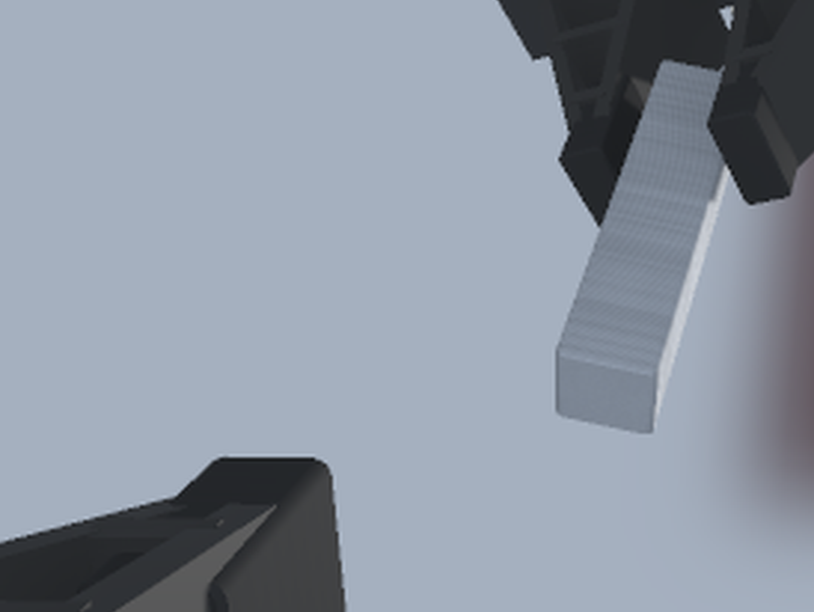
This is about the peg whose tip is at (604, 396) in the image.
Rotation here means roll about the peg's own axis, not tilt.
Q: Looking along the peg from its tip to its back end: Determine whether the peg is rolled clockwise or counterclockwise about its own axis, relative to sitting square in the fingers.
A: Clockwise
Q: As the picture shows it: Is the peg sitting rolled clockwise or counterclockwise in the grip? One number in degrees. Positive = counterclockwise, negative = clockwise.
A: -29
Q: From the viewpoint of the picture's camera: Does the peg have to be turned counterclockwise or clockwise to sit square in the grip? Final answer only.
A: Counterclockwise
